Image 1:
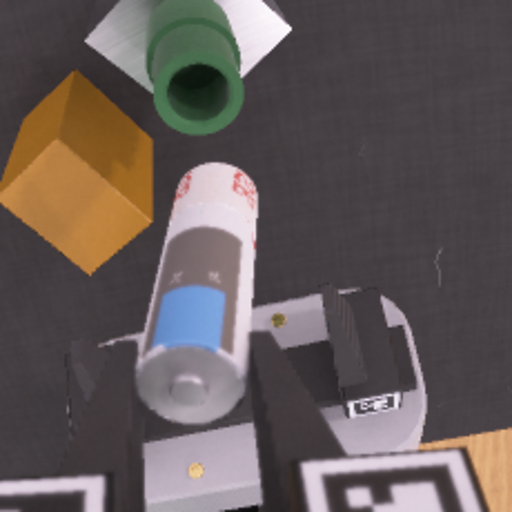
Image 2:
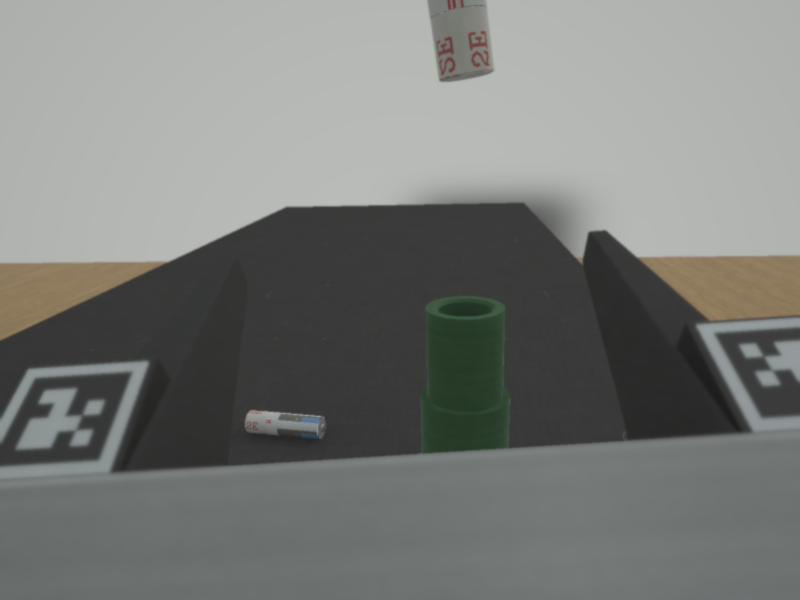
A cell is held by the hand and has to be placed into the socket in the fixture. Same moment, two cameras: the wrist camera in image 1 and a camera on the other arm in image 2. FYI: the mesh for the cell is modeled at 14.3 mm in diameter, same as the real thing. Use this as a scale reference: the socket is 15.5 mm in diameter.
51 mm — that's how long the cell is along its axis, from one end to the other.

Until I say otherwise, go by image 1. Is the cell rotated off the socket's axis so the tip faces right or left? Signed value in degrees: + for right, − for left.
8.1

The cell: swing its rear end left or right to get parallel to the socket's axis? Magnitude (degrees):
8.1° right

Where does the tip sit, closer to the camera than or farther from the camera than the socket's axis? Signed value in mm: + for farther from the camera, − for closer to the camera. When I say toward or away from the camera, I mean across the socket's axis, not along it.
-2
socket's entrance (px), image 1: [198, 94]
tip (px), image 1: [217, 197]
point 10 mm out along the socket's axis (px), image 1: [201, 108]
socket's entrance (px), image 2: [465, 307]
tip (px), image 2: [466, 77]
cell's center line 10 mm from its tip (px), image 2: [461, 34]
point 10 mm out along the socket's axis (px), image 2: [465, 272]
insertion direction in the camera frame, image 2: [0.03, 0.96, 0.29]
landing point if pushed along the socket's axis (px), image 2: [466, 304]
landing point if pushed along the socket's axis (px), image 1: [198, 85]

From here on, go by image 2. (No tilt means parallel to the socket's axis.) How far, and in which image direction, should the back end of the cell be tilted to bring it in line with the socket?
8.1° to the right

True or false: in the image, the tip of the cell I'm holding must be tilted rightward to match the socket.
False
